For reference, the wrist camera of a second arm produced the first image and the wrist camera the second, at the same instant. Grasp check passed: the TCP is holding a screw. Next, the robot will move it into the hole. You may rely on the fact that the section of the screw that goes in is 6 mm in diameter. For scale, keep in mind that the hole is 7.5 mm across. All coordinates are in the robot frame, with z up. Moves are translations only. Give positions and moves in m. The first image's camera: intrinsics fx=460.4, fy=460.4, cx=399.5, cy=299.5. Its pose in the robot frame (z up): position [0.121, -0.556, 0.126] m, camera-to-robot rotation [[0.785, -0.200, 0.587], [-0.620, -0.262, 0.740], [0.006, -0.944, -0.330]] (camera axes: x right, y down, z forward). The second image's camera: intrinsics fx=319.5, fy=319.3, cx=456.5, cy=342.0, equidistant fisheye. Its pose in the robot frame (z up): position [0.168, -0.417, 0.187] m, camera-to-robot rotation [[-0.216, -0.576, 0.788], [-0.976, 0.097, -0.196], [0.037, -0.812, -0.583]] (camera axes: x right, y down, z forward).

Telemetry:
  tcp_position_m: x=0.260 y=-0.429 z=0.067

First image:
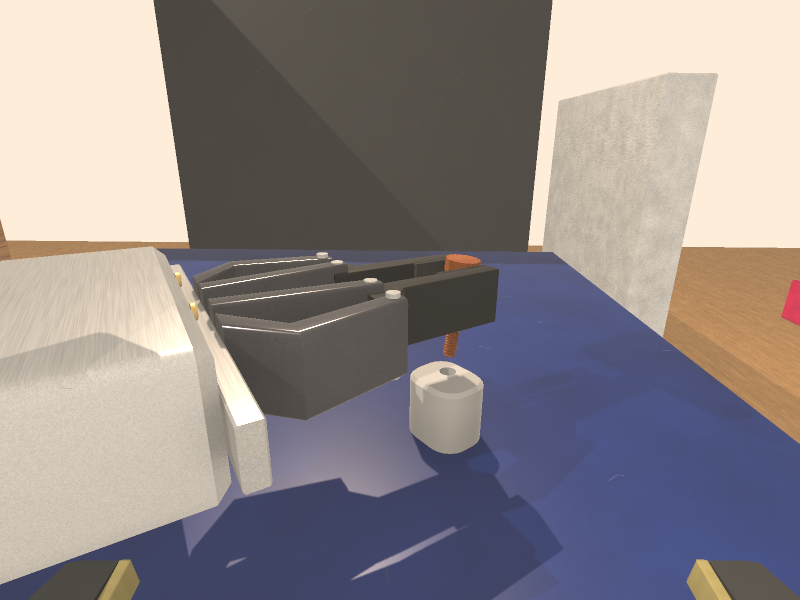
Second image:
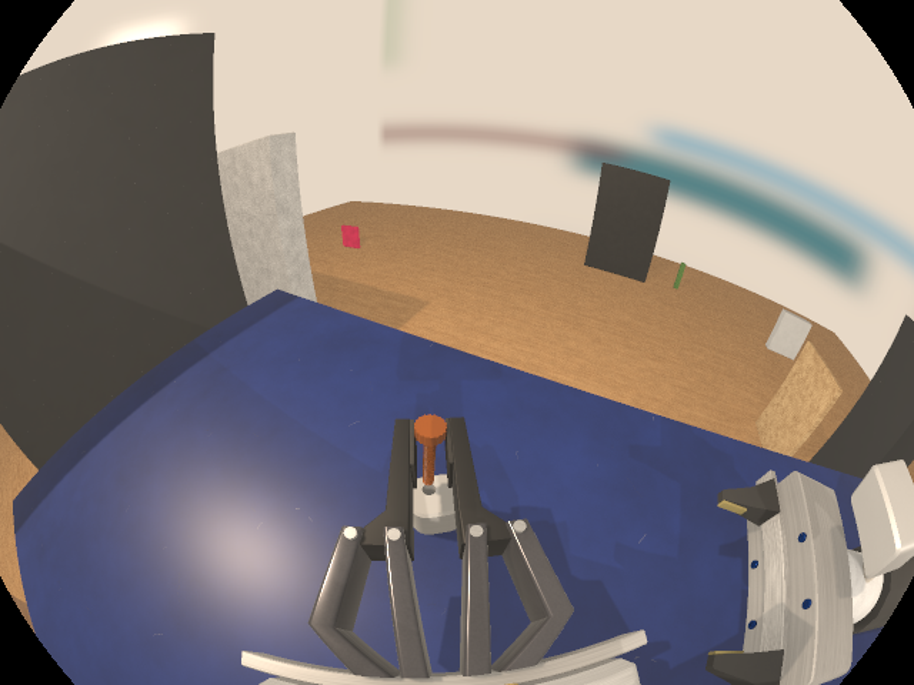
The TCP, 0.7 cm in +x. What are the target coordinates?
x=0.267 y=-0.429 z=0.067
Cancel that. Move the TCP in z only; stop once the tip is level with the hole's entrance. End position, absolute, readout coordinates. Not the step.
x=0.260 y=-0.429 z=0.059
